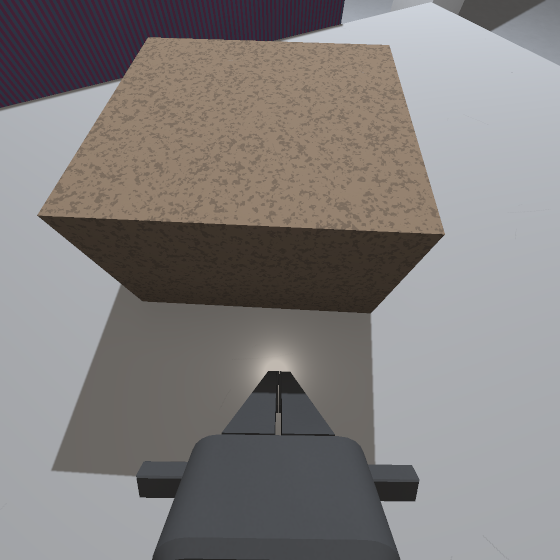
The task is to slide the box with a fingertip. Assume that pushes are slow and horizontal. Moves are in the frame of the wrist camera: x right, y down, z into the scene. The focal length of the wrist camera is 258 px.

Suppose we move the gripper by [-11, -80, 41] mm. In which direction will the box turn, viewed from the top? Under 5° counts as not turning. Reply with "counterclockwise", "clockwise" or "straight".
straight
